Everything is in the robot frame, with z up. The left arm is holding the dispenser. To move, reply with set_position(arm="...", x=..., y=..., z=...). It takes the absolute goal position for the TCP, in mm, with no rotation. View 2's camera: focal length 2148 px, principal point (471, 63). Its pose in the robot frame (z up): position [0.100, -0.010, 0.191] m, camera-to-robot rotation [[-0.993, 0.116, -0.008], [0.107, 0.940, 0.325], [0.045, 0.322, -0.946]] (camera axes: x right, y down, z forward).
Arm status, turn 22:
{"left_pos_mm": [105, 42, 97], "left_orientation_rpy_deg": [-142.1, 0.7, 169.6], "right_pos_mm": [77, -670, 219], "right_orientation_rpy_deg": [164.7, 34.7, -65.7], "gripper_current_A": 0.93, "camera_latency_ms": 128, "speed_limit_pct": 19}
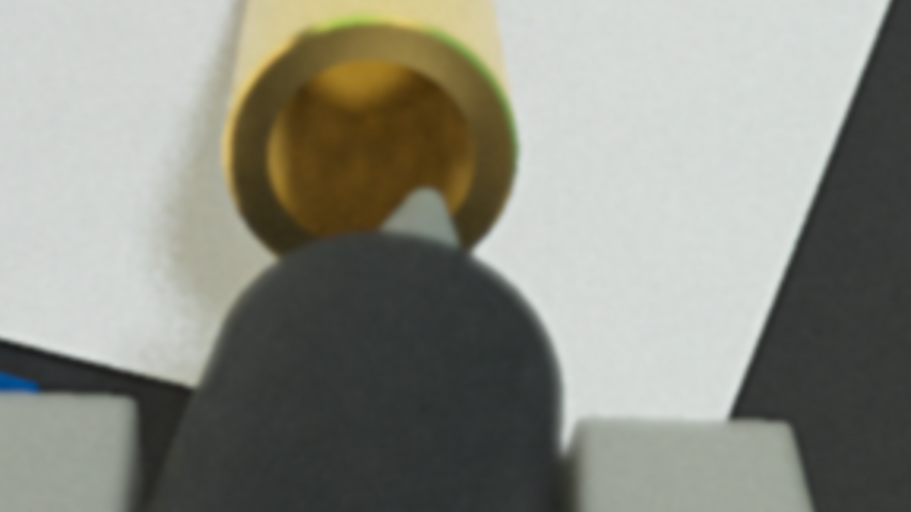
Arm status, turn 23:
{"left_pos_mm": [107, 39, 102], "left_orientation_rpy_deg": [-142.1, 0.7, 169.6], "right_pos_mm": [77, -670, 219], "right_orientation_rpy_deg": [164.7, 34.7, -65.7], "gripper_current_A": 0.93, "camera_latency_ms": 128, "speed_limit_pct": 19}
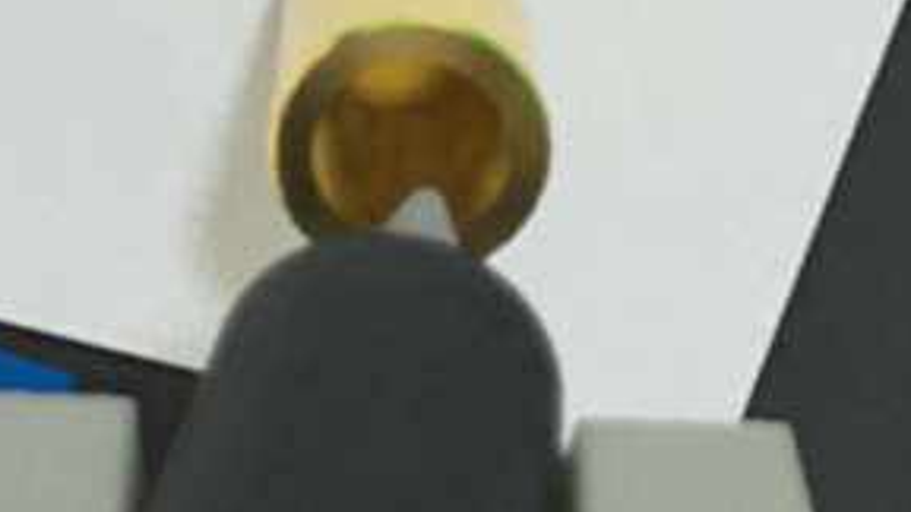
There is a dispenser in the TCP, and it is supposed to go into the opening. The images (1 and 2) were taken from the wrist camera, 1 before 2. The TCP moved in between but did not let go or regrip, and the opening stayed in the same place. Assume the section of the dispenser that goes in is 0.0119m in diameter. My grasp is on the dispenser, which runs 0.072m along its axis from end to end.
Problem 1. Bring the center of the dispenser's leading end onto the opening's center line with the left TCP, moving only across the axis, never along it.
set_position(arm="left", x=108, y=38, z=102)
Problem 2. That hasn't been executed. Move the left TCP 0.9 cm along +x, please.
set_position(arm="left", x=116, y=39, z=102)
